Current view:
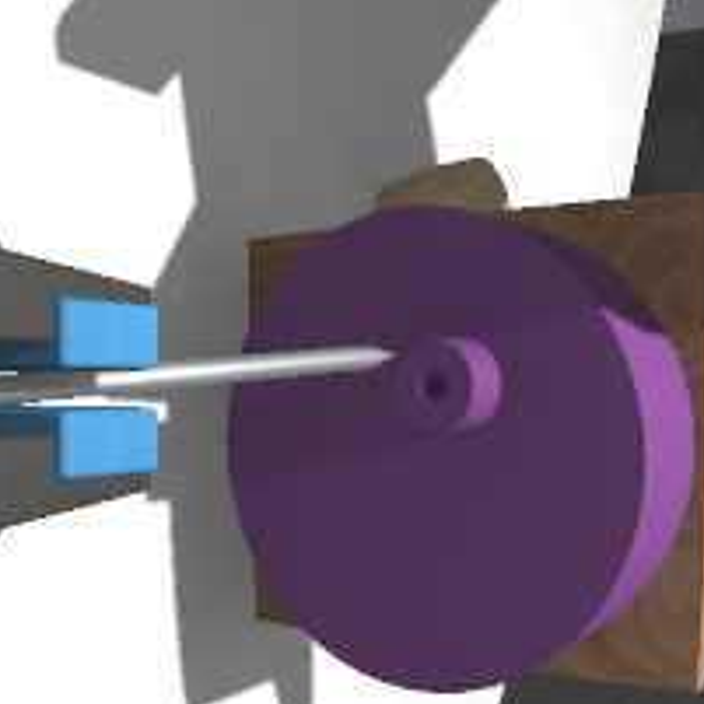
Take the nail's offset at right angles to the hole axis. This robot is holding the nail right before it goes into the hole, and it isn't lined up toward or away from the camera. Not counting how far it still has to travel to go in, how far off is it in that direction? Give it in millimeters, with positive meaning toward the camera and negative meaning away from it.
-6 mm
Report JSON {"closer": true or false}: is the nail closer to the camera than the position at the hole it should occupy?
{"closer": false}
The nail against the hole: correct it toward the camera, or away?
toward the camera
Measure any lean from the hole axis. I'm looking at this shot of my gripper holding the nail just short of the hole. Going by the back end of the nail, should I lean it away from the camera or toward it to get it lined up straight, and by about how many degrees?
Toward the camera, 10°
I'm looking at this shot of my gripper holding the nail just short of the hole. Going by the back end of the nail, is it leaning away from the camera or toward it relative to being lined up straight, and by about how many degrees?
Away from the camera, 10°
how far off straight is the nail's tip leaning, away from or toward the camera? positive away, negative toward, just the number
-10°
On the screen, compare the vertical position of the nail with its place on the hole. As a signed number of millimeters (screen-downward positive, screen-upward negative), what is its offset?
-5 mm
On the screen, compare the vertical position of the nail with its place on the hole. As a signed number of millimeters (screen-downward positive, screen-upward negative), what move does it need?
+5 mm
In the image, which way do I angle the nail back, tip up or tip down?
Tip down
